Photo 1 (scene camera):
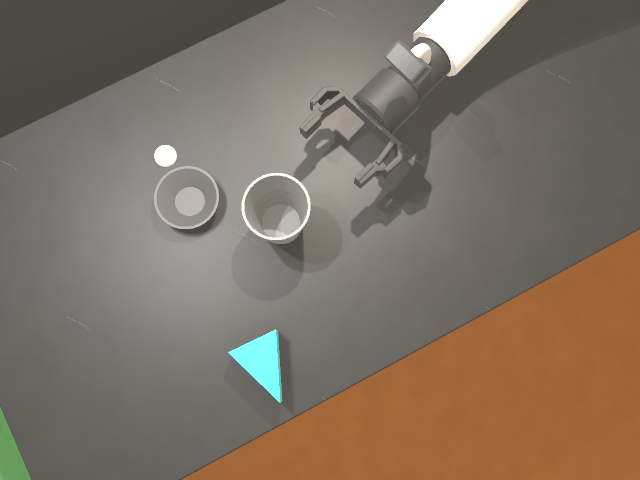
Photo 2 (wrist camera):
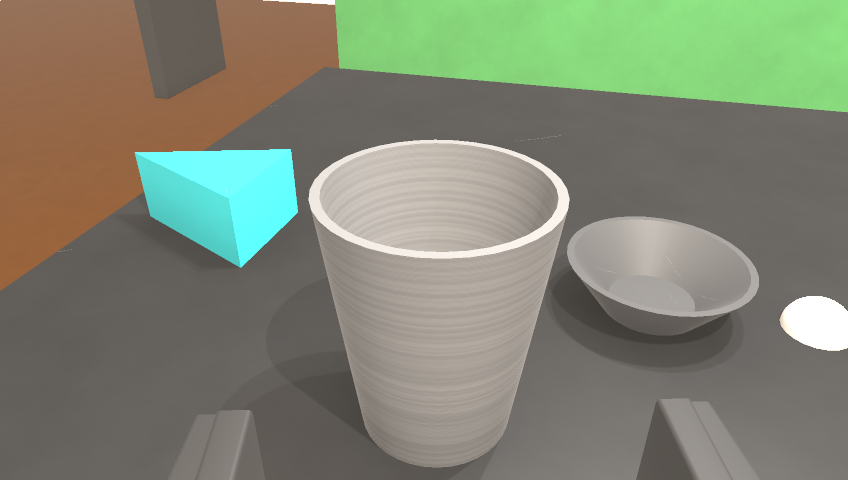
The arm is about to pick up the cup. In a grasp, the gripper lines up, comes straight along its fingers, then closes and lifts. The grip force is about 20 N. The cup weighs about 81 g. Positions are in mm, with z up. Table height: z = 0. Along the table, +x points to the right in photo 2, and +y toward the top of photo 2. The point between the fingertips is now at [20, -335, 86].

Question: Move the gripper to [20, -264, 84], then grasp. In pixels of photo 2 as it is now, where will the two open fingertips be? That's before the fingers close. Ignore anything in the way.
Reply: [308, 276] and [578, 270]

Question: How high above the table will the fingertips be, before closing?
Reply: 84 mm

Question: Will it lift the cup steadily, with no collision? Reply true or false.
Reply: false

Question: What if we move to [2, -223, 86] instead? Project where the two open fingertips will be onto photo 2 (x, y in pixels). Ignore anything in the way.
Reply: [277, 209] and [508, 205]

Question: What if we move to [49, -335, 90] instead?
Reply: [391, 438] and [779, 427]

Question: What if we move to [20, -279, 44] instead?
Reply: [314, 403] and [572, 396]

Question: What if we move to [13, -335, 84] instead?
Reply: [229, 458] and [611, 447]

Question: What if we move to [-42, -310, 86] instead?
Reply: [37, 372] and [375, 364]

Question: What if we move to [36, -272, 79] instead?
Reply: [359, 306] and [633, 300]

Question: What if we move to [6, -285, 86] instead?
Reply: [250, 312] and [547, 306]
